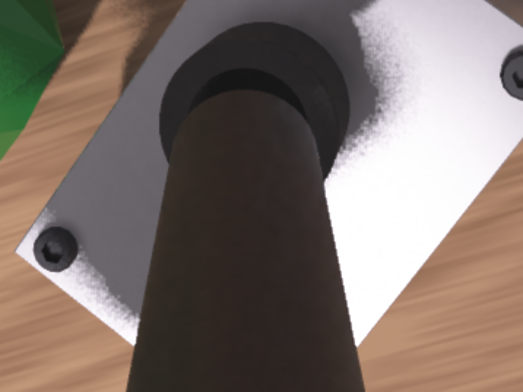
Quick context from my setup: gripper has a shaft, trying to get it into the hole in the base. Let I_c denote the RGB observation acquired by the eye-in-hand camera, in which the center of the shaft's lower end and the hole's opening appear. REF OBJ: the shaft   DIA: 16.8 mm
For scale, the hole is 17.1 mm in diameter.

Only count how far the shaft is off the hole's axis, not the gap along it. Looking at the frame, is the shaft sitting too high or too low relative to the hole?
Too high
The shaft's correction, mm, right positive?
-4.3 mm
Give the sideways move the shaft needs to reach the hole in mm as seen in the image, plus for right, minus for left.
-4.3 mm
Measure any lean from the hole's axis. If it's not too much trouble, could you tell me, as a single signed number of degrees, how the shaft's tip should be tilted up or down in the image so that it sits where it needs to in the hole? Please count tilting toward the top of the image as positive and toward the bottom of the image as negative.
-4°
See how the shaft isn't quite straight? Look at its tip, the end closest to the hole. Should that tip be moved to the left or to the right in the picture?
Right
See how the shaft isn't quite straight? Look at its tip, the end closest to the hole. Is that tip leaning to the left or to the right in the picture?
Left
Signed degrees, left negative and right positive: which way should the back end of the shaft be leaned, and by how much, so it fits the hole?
-12°
